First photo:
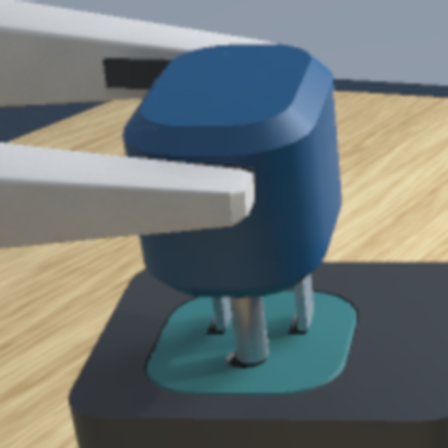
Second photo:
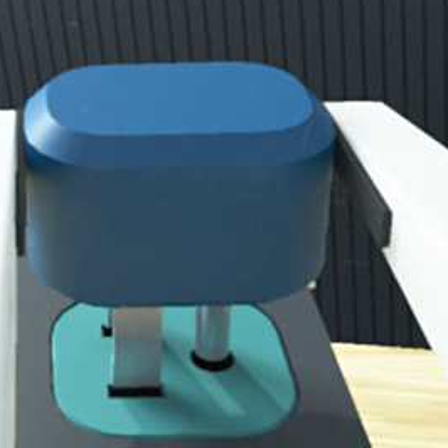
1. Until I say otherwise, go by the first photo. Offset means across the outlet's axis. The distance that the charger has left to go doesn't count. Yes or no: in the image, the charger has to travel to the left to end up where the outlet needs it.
Yes
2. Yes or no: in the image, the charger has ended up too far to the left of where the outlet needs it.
No
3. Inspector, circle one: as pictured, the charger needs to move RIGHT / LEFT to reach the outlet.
Left
